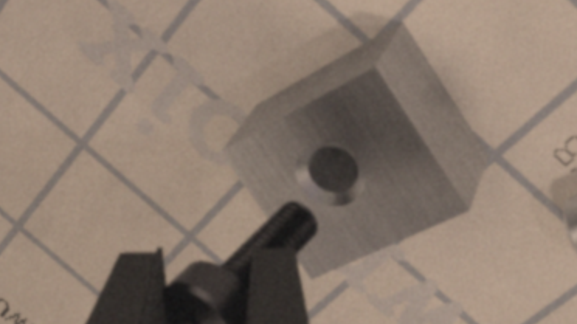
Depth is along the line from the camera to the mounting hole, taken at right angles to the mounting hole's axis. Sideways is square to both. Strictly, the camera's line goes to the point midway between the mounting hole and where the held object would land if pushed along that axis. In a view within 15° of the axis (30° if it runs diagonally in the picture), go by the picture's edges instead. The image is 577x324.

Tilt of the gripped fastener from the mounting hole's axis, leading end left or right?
Right
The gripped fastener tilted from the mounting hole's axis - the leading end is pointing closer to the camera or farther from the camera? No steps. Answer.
Closer
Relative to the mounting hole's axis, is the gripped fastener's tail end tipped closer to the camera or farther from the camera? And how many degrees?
14° farther
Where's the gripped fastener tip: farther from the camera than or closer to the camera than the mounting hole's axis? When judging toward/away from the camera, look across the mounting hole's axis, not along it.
Farther
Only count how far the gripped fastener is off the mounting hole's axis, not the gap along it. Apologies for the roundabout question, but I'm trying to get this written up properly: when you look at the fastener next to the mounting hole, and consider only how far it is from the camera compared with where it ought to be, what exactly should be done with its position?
Move it closer to the camera
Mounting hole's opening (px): (330, 174)
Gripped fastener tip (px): (299, 219)
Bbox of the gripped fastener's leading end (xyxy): [281, 200, 318, 237]
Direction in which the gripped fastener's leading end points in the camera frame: [0.59, -0.56, 0.58]
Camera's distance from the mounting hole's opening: 20.6 cm
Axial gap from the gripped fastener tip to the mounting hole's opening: 11.3 mm
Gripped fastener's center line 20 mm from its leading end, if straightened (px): (264, 280)
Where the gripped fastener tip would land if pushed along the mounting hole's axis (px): (317, 188)
